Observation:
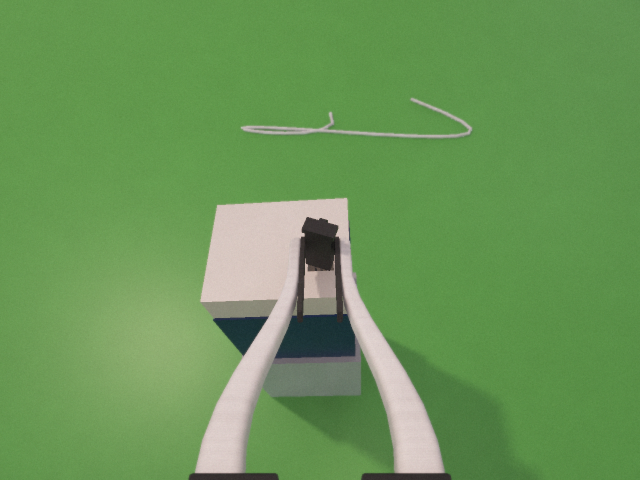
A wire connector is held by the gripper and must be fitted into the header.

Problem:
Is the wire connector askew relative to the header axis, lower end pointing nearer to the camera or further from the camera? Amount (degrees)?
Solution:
further, 0.8 degrees
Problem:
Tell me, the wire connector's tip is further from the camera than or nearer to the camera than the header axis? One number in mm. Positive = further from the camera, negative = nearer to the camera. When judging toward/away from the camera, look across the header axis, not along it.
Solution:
0
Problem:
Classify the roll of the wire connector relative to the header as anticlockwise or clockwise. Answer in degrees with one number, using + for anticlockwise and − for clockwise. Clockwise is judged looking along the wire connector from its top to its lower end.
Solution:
-18.9
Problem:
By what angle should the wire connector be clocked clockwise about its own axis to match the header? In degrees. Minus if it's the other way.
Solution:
-18.9
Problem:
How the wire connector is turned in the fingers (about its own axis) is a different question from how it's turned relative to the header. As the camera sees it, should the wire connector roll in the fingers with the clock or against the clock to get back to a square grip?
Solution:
against the clock
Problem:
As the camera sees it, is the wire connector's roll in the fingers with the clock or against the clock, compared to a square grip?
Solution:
with the clock
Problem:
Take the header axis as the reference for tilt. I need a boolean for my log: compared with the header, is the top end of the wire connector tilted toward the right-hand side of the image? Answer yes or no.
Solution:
yes
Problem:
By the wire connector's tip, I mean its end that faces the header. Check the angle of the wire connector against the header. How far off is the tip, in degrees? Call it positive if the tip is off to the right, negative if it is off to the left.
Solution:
-5.0°
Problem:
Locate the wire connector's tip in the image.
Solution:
(320, 262)
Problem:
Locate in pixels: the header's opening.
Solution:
(320, 264)
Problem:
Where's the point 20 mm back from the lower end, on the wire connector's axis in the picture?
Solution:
(320, 231)
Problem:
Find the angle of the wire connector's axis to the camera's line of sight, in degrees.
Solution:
29.4 degrees
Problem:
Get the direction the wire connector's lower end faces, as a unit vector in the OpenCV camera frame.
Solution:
[0.00, 0.54, 0.84]
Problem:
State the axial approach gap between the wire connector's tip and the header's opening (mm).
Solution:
2 mm
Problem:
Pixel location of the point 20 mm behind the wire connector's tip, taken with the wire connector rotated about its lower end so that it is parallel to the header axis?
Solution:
(314, 231)
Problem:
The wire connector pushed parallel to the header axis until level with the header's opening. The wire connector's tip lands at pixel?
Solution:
(320, 265)
